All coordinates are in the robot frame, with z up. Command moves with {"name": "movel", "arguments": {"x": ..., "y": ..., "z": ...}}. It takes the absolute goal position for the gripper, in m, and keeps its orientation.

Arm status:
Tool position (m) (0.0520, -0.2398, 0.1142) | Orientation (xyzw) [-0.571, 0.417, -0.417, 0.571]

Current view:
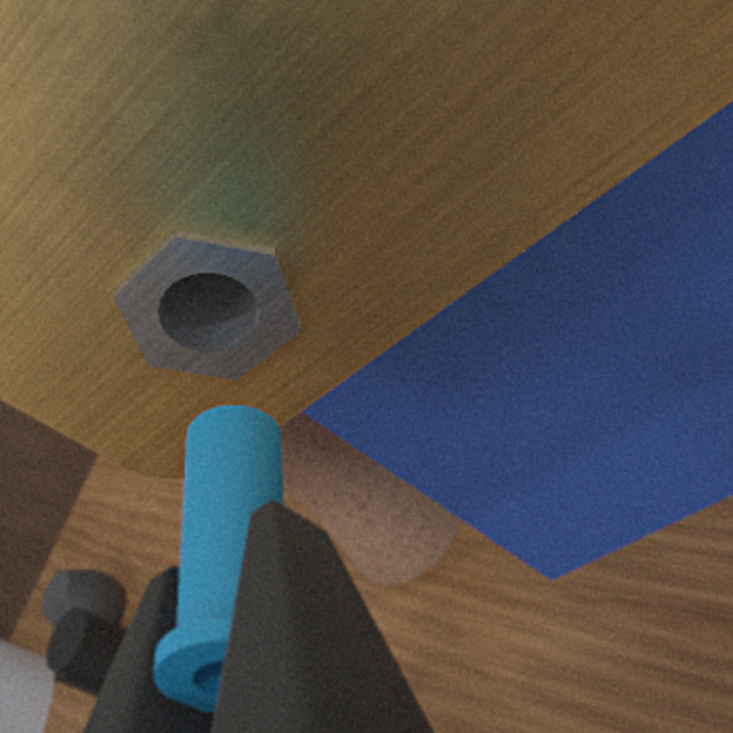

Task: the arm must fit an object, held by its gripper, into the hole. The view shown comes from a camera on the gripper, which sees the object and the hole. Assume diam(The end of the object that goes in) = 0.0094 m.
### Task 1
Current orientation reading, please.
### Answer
[-0.571, 0.417, -0.417, 0.571]
